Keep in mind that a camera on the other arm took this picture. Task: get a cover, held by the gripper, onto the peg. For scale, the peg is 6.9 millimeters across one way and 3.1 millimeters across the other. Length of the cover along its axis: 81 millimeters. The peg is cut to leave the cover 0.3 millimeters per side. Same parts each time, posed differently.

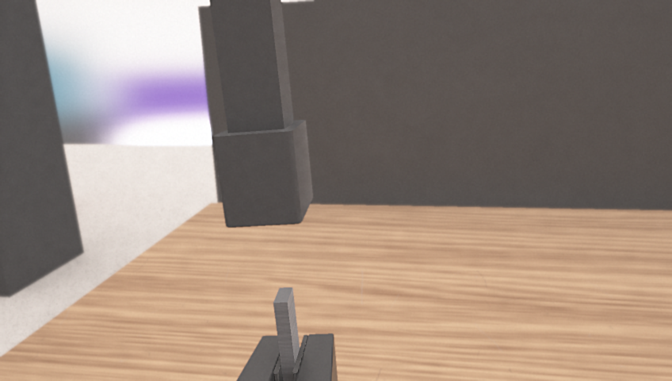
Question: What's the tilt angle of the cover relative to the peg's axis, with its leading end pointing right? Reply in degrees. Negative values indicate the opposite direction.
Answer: 0.0

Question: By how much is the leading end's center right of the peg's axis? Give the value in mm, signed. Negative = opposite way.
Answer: 0.0

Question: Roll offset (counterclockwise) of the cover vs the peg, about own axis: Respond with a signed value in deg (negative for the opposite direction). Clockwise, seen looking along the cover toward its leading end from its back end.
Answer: 0.0

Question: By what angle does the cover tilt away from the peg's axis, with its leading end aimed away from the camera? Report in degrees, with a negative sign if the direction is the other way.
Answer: 0.0
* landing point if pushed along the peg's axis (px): (283, 294)

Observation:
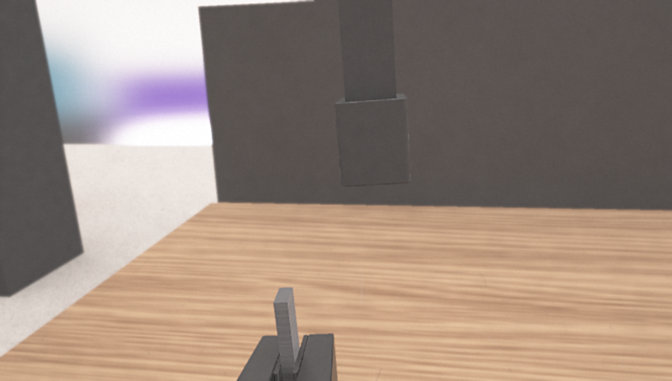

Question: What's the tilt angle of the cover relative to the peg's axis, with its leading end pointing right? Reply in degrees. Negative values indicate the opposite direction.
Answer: -0.1

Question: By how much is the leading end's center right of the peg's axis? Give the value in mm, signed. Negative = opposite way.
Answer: 23.1

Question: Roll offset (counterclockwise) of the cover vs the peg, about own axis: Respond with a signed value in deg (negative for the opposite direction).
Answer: -1.5

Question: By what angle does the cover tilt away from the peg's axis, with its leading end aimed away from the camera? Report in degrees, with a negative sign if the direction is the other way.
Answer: 0.2
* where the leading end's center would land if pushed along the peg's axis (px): (381, 263)

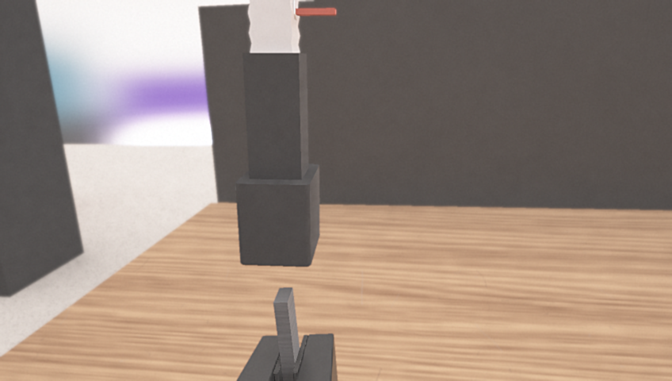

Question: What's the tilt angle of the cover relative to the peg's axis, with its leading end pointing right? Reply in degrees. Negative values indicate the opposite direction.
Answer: -4.4

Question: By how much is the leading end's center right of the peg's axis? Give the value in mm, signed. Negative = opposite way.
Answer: 1.2

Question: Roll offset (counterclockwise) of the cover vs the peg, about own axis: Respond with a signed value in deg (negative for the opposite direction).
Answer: 0.0

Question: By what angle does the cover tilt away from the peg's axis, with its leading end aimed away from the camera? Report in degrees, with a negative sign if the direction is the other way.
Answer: 1.8
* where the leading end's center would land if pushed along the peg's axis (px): (287, 283)

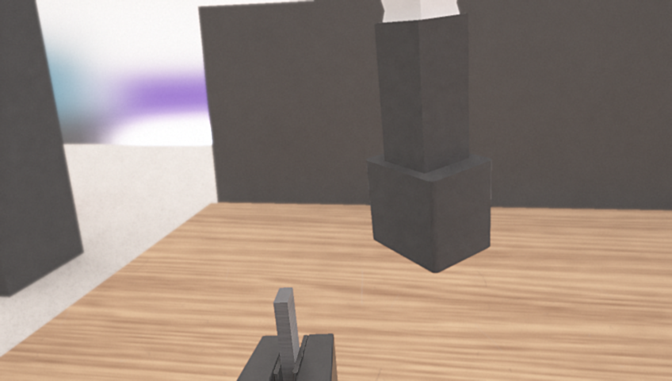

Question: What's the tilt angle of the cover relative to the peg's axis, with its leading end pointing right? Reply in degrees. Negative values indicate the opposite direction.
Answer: 1.6

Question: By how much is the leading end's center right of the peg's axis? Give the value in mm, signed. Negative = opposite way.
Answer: 31.0

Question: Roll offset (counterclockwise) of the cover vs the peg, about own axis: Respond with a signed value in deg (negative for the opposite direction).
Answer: 36.1

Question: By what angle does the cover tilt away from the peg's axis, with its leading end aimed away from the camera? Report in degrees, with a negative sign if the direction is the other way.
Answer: 6.6
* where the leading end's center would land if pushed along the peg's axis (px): (431, 296)

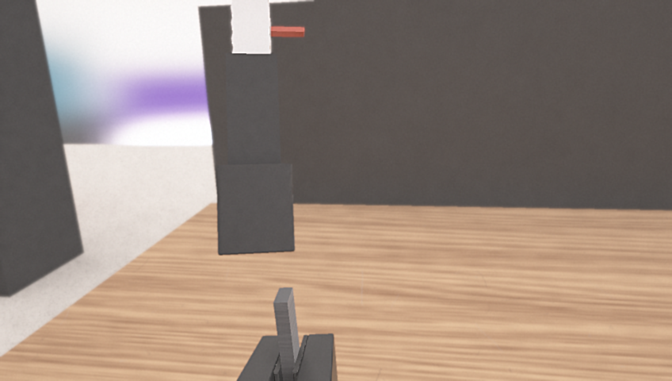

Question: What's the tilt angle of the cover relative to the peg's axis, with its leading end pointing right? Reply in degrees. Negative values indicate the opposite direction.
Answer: -5.5

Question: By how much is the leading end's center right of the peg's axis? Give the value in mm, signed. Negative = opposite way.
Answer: -4.2

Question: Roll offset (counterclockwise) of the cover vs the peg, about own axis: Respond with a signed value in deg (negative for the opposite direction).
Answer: 14.1

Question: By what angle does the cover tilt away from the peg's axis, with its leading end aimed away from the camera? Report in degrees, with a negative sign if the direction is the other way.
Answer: -20.8
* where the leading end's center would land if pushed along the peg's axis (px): (263, 296)

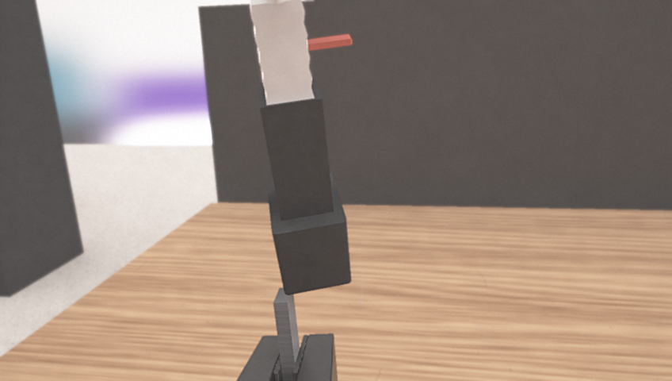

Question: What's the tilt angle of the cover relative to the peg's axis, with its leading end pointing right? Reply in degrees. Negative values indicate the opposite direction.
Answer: 2.6

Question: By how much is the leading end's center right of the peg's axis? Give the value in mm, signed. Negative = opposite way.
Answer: 7.4

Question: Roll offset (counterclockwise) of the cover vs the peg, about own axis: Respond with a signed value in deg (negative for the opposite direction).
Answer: 13.0

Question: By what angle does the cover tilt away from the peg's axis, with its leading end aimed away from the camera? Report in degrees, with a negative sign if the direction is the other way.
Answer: 20.2
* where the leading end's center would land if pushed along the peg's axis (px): (314, 276)

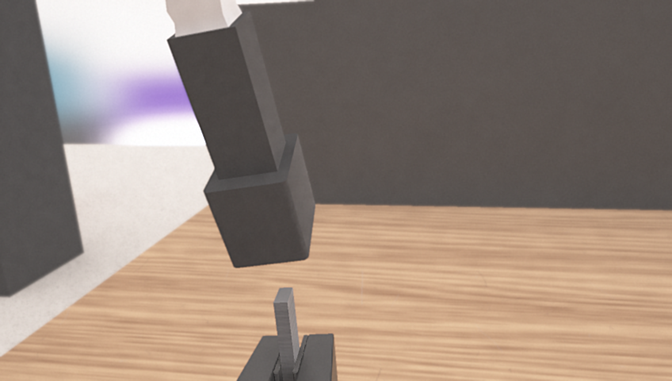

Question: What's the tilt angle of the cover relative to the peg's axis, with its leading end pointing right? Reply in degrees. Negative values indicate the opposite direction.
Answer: 8.8

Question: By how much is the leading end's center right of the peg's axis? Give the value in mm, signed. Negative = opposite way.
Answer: 0.3

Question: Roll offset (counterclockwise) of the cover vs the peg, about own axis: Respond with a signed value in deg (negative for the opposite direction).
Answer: -0.2

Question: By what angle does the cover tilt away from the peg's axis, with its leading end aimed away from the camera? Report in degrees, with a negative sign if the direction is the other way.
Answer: 16.3
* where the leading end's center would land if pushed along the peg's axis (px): (285, 300)

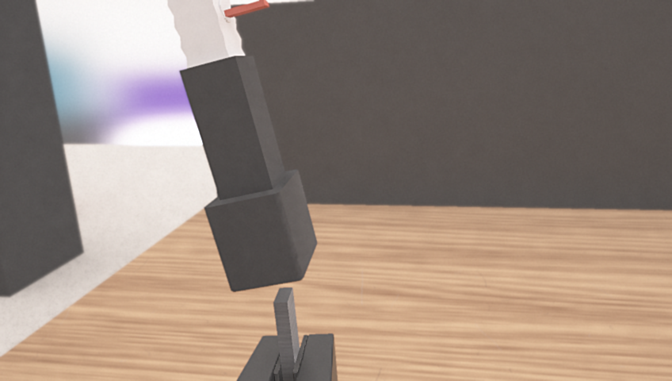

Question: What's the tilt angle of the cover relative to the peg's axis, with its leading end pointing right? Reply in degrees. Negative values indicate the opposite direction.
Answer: 8.7

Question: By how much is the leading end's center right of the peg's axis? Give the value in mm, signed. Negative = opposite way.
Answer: -0.4

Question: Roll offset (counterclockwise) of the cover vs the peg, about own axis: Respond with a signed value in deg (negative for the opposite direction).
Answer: -2.5

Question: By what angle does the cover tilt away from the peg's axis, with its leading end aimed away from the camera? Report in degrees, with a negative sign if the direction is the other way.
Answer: -1.7
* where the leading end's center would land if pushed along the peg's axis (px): (281, 300)
